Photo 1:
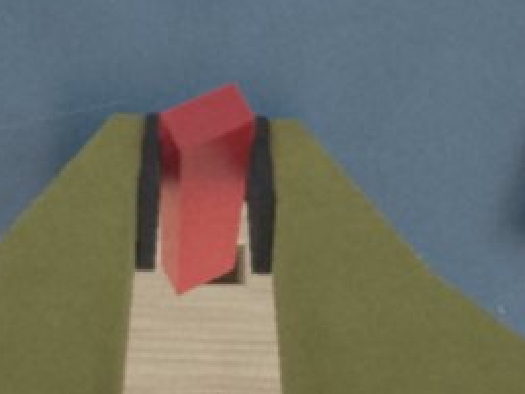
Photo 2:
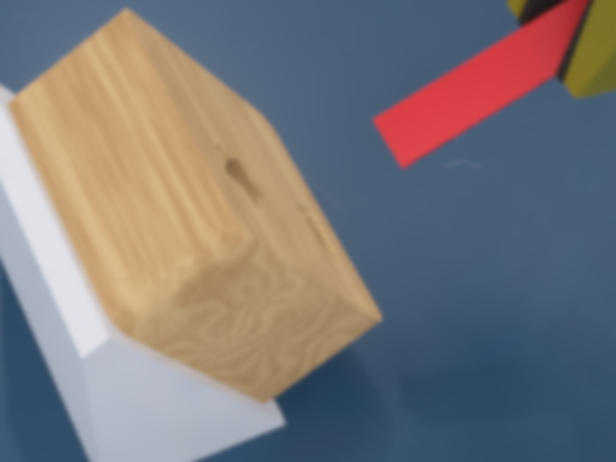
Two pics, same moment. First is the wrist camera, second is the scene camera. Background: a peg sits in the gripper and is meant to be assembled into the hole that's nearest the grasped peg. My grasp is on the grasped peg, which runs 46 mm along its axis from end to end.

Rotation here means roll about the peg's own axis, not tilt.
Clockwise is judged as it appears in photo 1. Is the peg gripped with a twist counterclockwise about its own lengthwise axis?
yes
